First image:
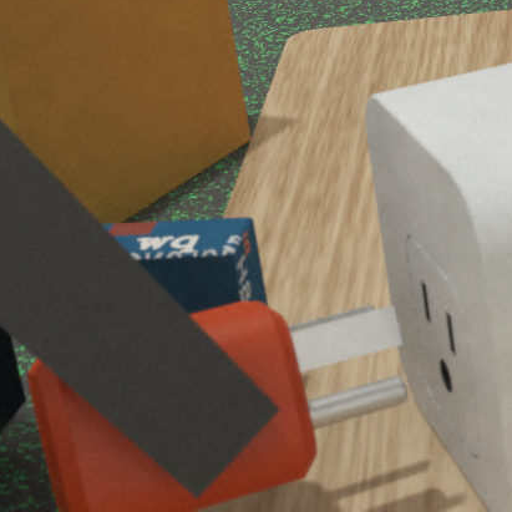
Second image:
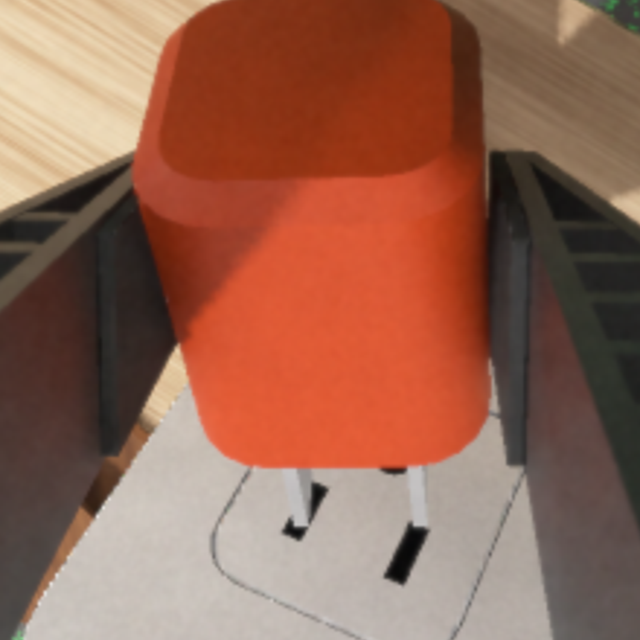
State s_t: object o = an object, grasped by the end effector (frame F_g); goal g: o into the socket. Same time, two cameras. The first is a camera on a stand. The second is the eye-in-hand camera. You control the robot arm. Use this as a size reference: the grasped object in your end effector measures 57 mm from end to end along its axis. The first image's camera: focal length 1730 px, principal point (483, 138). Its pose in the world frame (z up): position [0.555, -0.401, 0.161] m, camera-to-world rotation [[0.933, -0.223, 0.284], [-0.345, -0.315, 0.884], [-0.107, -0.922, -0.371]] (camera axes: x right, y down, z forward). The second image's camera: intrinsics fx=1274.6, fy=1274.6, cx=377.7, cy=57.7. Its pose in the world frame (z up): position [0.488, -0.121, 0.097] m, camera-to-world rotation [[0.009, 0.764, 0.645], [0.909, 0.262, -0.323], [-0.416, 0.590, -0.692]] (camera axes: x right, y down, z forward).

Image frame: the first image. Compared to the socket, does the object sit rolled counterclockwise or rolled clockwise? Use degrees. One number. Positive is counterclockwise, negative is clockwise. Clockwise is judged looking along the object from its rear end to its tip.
23
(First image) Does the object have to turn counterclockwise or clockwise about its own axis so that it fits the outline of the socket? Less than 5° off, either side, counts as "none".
clockwise
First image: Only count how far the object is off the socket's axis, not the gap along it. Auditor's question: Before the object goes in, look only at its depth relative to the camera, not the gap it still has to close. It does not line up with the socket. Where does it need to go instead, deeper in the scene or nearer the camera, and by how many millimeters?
Deeper in the scene, 1.1 mm
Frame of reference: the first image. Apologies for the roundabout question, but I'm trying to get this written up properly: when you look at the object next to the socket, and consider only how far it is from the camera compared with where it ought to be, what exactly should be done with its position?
Move it farther from the camera
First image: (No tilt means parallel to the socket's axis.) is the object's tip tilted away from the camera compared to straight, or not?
yes
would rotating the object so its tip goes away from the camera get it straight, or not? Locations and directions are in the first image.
no
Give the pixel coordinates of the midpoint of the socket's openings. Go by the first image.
(441, 344)
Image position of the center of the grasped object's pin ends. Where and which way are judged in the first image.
(394, 353)
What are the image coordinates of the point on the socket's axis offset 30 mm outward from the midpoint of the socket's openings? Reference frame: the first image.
(266, 392)
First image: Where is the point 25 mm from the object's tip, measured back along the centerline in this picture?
(248, 394)
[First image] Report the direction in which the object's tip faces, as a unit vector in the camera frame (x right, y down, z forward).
[0.91, -0.21, 0.34]
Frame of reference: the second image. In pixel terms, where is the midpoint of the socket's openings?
(374, 493)
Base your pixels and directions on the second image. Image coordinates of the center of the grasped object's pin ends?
(364, 459)
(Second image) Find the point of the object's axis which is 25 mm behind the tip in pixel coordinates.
(344, 317)
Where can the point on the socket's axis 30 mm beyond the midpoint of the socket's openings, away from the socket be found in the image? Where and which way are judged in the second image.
(371, 332)
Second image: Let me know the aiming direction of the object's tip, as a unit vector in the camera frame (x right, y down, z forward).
[0.07, 0.76, 0.64]
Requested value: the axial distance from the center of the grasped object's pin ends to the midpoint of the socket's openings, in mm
8.3
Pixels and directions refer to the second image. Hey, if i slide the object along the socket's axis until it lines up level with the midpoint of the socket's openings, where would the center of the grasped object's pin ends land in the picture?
(365, 499)
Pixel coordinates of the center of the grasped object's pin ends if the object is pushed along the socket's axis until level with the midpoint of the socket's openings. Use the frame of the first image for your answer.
(442, 340)
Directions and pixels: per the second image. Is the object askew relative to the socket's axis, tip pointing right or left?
right
